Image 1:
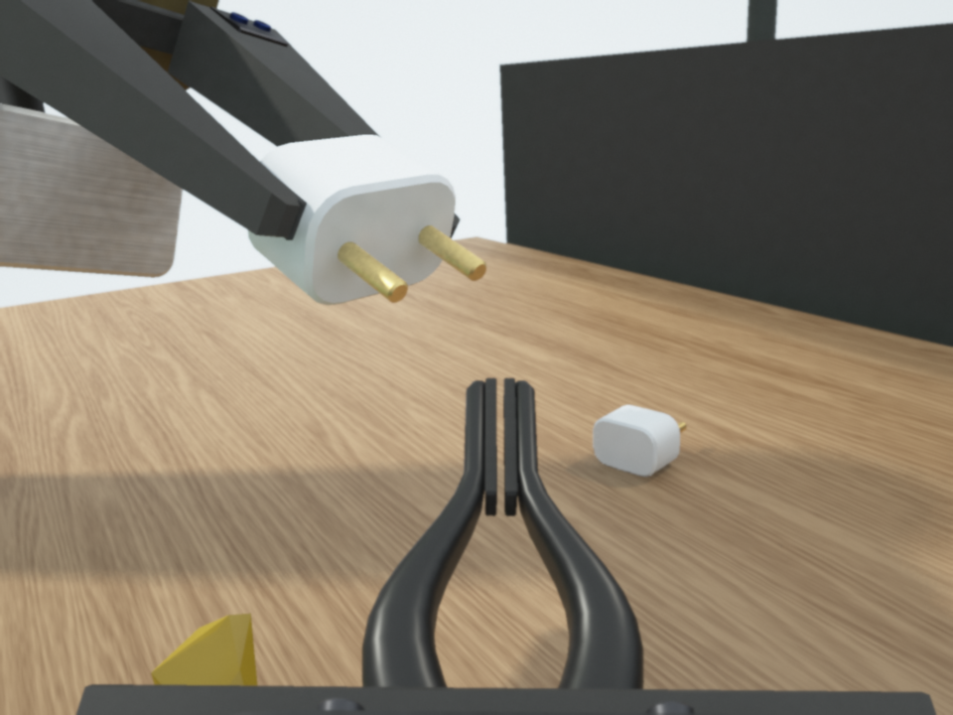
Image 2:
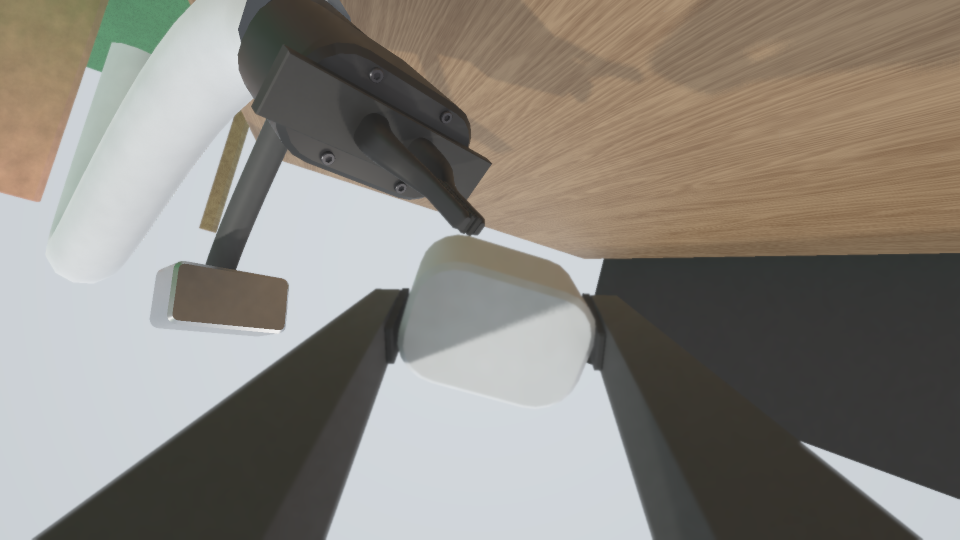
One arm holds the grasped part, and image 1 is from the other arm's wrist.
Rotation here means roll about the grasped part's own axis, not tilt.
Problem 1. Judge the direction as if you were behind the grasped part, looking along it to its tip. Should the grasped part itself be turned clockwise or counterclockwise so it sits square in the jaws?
Counterclockwise
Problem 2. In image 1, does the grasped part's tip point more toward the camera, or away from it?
Toward
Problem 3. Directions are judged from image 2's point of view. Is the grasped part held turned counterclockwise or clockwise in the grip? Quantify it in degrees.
Clockwise, 16°
